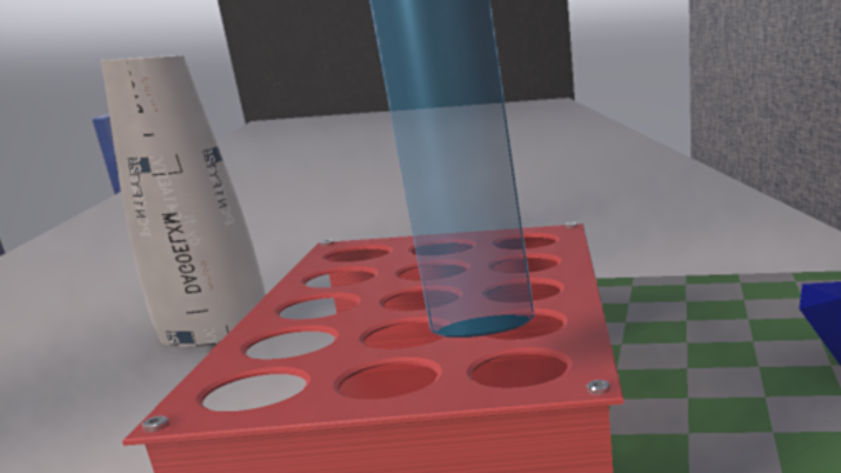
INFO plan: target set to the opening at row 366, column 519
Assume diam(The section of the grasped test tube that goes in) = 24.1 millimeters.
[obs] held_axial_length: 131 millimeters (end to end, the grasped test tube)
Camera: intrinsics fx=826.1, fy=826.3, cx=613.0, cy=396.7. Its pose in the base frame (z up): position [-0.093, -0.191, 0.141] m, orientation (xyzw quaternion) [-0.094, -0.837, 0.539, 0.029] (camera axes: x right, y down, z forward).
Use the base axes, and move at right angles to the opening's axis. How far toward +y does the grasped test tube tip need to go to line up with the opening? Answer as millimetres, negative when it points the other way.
-15
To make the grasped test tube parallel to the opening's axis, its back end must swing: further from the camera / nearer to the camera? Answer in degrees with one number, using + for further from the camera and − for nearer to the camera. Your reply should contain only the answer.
-7
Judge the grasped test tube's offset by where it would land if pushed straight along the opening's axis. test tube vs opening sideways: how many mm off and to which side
8 mm, left
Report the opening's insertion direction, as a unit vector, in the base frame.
[0.00, 0.00, -1.00]
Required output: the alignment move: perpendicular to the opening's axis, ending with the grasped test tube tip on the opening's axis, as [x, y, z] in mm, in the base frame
[-7.9, -14.8, 0.0]
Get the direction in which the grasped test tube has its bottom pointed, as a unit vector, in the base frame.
[-0.03, 0.12, -0.99]
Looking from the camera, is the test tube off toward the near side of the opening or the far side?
Near side
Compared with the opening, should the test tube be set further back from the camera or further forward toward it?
Further back
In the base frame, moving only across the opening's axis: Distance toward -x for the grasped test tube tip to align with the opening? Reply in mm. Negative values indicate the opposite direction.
8
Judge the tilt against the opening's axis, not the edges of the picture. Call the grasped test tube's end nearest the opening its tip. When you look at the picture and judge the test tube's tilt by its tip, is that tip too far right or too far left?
The tip is too far right.
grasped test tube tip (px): (483, 325)
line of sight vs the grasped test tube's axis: 78 deg
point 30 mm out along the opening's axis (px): (507, 252)
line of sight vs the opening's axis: 68 deg
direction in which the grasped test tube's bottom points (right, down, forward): [0.11, 0.95, 0.31]
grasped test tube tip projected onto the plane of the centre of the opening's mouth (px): (491, 393)
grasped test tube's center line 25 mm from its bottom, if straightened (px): (470, 217)
